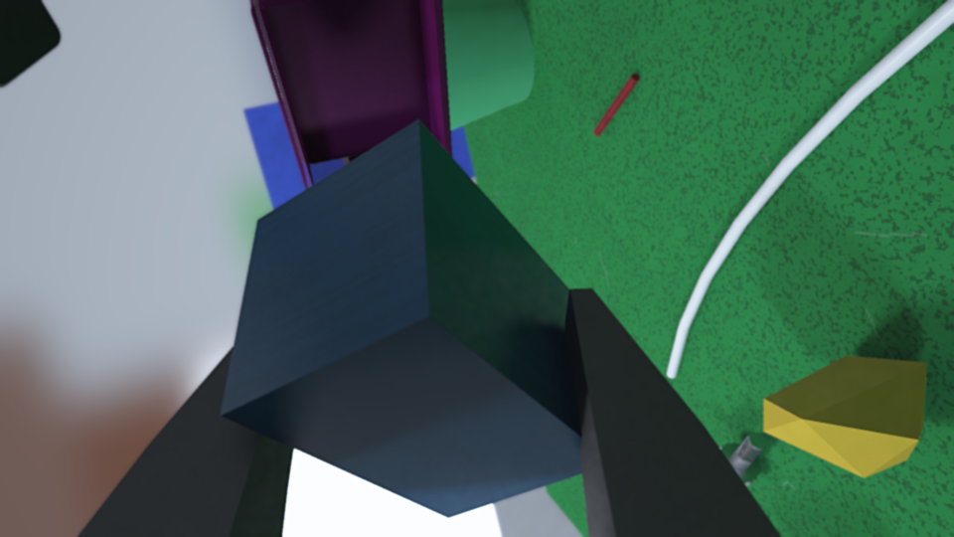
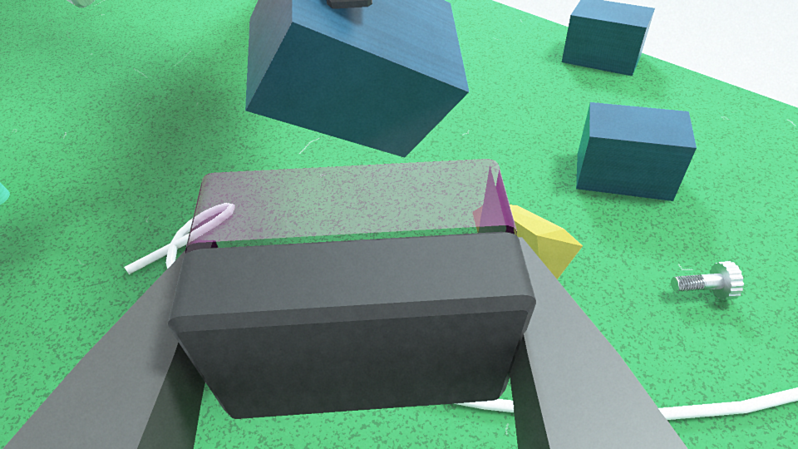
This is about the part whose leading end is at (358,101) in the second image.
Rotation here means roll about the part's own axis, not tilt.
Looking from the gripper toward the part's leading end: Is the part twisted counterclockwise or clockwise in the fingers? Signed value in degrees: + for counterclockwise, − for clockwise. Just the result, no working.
31
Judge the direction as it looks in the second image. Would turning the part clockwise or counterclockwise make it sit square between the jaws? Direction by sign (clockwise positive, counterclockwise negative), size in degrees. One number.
-31
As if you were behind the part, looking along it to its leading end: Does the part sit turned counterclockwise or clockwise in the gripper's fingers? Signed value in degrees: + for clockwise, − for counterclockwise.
-31
